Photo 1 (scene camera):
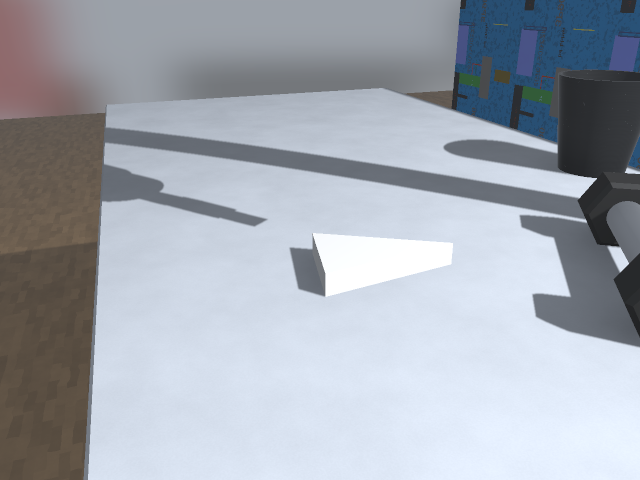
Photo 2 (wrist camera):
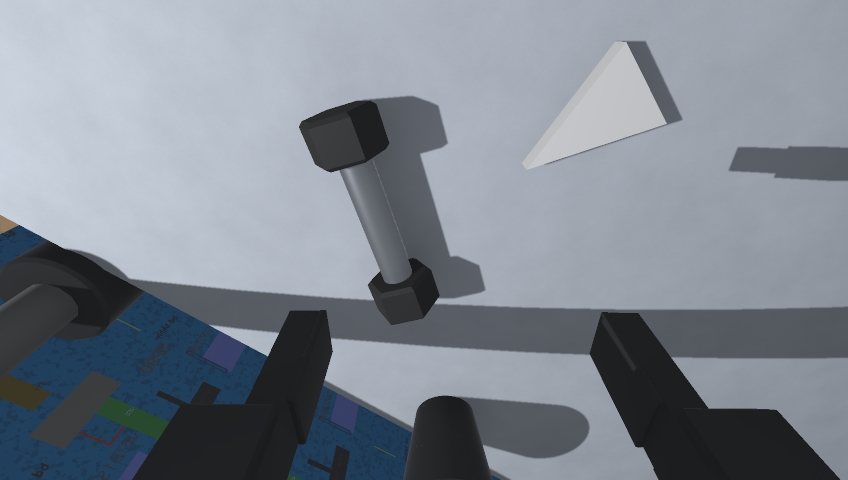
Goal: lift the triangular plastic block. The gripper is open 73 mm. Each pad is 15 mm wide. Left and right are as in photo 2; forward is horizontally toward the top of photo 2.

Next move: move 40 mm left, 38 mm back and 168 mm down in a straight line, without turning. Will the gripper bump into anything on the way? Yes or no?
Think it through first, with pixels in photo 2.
Path of the gripper's tip: (462, 331) to (384, 207)
Height above the table: 200 mm to 32 mm
Nothing is in the way.
Answer: No
